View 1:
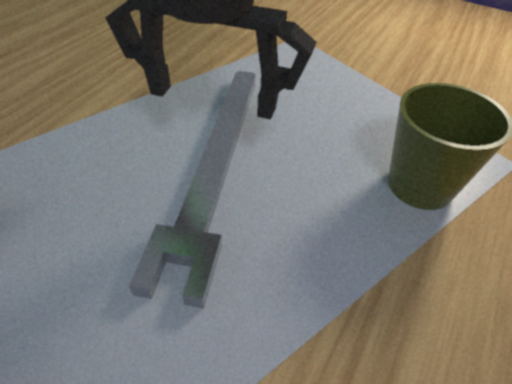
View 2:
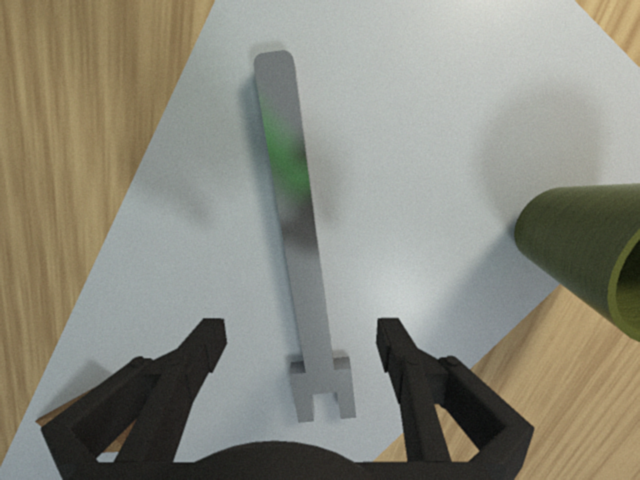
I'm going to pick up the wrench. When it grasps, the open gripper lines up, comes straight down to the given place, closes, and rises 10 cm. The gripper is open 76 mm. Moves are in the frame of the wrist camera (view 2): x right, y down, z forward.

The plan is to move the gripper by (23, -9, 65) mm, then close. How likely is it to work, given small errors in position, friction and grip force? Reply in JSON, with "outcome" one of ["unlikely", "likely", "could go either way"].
{"outcome": "likely"}

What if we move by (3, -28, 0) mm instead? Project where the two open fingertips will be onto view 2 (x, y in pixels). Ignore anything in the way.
(232, 275) and (382, 275)

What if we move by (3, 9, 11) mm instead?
(238, 340) and (377, 340)

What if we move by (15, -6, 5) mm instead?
(258, 316) and (402, 315)

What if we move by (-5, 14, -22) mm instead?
(195, 382) and (374, 381)
